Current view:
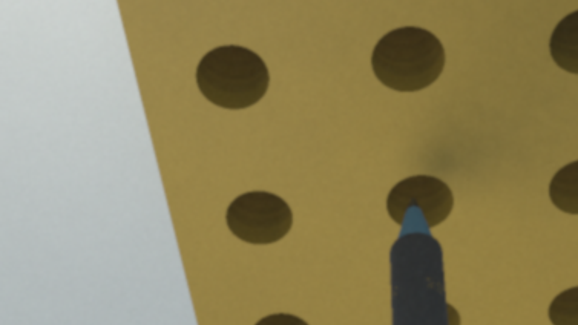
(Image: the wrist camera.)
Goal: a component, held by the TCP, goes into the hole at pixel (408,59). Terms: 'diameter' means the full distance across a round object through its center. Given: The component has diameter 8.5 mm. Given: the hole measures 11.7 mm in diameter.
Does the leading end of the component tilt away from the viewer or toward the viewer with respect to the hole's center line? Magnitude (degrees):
0°
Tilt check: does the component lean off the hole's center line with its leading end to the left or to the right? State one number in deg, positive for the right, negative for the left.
1
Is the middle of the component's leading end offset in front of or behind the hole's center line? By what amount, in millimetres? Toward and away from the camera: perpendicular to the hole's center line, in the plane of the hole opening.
Behind, 22.3 mm
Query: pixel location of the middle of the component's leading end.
(413,199)
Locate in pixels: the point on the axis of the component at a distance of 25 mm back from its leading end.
(418,298)
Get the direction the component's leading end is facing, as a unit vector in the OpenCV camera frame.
[0.00, -0.72, 0.69]
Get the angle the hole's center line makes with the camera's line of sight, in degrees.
31°
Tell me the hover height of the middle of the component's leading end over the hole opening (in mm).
6.4 mm
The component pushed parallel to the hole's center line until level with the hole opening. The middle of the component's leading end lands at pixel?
(411,176)
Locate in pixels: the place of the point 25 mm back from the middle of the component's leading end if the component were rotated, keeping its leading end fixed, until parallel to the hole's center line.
(421,298)
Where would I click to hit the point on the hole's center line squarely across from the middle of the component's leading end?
(410,82)
